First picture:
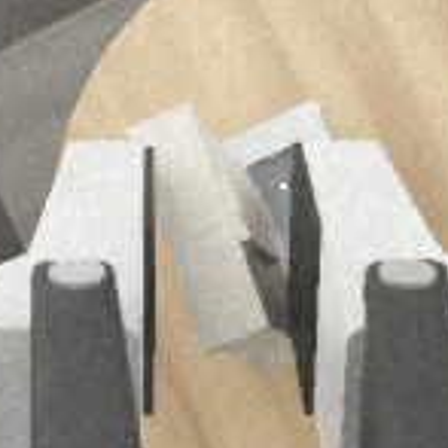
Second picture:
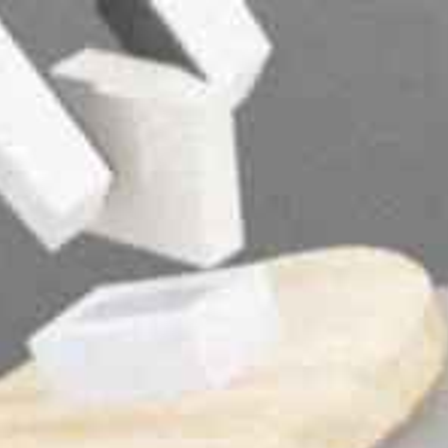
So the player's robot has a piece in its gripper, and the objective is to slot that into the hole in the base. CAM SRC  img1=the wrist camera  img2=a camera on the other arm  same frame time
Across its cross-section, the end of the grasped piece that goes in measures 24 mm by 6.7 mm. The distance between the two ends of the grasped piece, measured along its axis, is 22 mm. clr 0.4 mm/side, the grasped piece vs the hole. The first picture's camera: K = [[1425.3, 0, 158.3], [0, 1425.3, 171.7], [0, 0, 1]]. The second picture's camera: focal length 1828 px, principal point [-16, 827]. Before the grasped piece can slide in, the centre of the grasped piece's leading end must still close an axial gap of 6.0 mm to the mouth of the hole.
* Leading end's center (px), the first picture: [254, 269]
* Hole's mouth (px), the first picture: [313, 249]
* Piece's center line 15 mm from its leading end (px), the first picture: [214, 238]
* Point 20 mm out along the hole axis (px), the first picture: [300, 261]
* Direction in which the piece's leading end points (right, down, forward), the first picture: [0.34, 0.28, 0.90]
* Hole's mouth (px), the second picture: [139, 304]
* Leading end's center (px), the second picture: [159, 238]
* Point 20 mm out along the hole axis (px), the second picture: [80, 161]
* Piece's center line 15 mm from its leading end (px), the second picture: [146, 127]
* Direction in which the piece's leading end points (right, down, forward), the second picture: [0.18, 0.72, 0.67]
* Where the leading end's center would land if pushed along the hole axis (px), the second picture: [176, 279]
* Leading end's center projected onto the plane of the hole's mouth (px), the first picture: [259, 265]
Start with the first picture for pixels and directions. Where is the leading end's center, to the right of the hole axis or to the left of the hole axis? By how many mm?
6.4 mm left
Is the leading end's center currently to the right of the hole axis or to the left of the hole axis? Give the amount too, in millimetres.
6.4 mm left
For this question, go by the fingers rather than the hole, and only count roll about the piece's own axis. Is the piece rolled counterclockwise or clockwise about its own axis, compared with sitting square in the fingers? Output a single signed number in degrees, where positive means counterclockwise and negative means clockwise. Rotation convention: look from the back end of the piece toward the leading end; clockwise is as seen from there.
+19
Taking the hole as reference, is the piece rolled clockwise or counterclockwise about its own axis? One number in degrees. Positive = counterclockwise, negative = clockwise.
-2
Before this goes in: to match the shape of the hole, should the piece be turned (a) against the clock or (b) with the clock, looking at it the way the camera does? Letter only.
a
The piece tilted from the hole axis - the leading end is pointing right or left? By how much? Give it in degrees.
10 degrees right
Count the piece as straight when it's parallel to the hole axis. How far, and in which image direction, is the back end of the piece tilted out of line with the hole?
10° to the left
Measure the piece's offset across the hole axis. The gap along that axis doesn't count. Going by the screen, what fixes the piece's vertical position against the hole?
Bring it higher
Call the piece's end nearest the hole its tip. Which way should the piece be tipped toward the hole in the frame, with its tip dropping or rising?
rising
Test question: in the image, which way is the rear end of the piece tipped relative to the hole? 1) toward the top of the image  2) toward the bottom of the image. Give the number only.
1
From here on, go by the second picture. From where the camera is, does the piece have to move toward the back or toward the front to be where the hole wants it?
front
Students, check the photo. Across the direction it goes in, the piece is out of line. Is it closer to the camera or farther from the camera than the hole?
Farther
